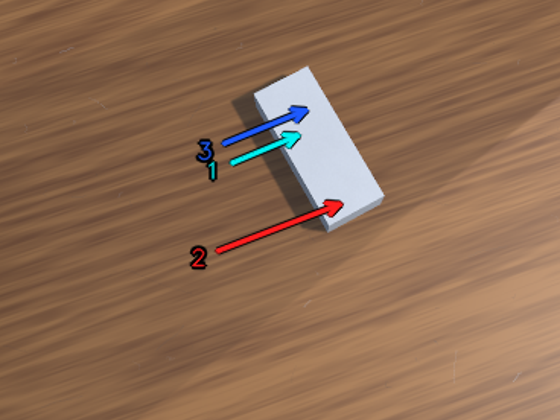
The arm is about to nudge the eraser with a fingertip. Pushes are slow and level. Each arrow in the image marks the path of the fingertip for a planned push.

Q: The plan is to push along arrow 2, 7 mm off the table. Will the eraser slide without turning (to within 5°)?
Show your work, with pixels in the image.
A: The push goes from [218, 250] to [339, 204].
In the image, it goes mostly right.
The center of mass is at [317, 149].
The push's line passes below the center of mass.
Pushing right, below the center of mass, turns it counterclockwise.
Answer: No
